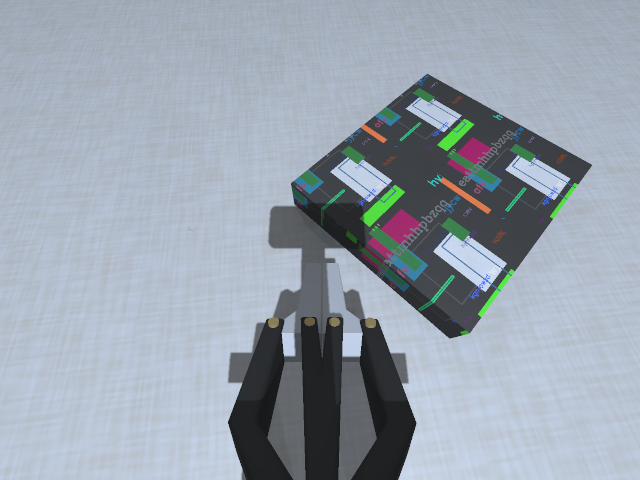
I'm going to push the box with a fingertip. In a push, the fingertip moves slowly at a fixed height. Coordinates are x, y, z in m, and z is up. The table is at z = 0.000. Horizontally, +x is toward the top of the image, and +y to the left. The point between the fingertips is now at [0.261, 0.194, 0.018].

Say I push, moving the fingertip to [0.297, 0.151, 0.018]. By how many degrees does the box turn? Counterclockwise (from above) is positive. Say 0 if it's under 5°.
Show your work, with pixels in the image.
The push goes from [322, 275] to [389, 221].
In the image, it goes mostly right.
The center of mass is at [436, 185]. Projected to the push's height, it's at [439, 180].
The push's line passes through the center of mass.
Pushing right, through the center of mass, slides it with almost no turn.
Answer: 0

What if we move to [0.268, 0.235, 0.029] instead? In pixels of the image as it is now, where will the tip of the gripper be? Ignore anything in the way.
[249, 257]

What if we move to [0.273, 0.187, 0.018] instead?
[333, 256]
